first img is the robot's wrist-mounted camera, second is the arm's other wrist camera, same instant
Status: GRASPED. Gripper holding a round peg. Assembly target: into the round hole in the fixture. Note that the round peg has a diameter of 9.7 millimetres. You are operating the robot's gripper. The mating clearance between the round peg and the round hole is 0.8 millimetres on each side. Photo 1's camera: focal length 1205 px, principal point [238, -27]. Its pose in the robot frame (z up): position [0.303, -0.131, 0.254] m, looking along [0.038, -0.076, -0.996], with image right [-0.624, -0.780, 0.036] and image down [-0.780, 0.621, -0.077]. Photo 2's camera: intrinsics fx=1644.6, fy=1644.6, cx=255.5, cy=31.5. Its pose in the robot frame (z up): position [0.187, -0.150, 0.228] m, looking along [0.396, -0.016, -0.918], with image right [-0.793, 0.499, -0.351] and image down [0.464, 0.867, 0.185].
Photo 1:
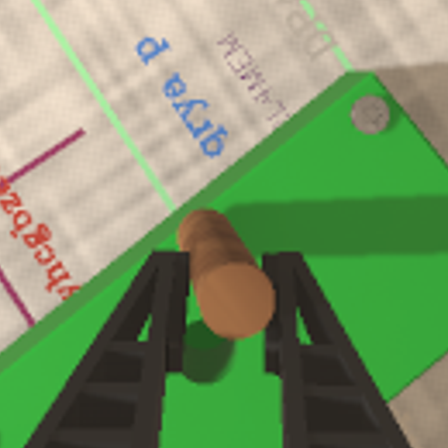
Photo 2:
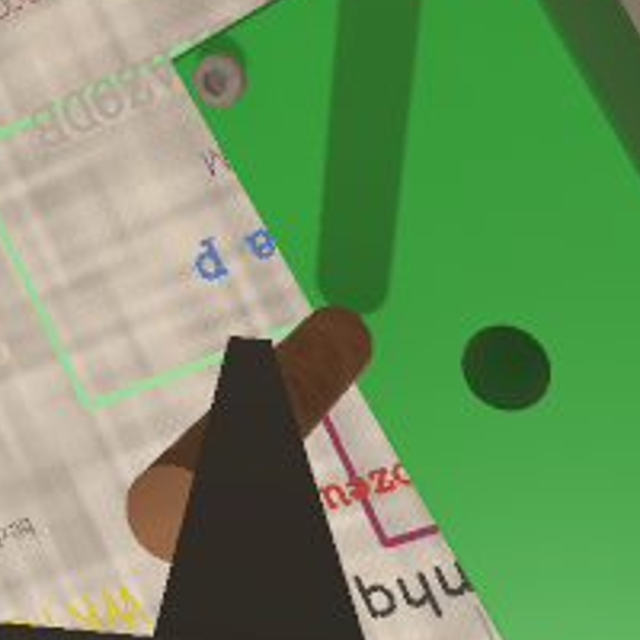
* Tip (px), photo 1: [205, 236]
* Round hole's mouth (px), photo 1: [205, 351]
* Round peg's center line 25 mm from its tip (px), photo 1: [217, 261]
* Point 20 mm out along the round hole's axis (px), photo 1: [206, 381]
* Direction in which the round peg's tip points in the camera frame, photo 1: [-0.10, 0.06, 0.99]
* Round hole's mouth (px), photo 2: [505, 368]
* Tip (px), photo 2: [336, 343]
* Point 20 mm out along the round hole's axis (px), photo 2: [468, 433]
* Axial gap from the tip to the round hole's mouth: 5.0 mm
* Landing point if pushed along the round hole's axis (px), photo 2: [347, 329]
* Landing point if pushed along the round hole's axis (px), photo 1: [205, 232]
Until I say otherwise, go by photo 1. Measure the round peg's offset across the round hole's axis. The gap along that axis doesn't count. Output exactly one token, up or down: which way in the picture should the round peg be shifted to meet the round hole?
down
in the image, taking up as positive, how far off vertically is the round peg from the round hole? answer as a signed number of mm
+20.7 mm
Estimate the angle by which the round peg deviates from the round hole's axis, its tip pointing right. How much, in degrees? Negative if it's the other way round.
-4
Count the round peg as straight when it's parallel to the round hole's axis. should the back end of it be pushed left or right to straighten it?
left
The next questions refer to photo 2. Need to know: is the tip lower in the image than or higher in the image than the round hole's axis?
Higher
